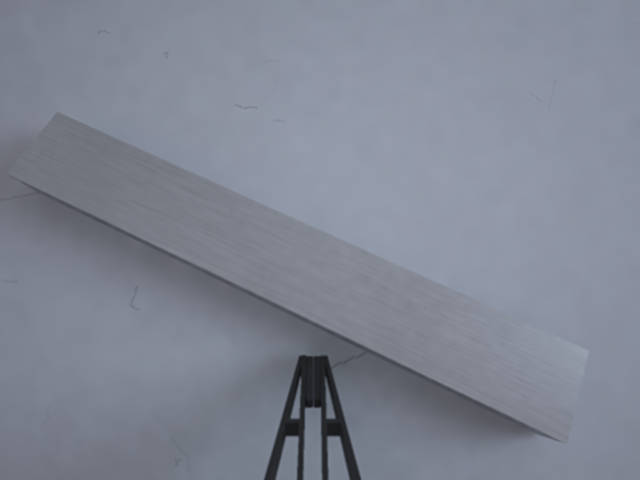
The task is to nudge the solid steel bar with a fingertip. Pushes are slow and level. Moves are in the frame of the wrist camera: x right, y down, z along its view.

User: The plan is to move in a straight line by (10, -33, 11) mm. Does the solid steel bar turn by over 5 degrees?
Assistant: Yes
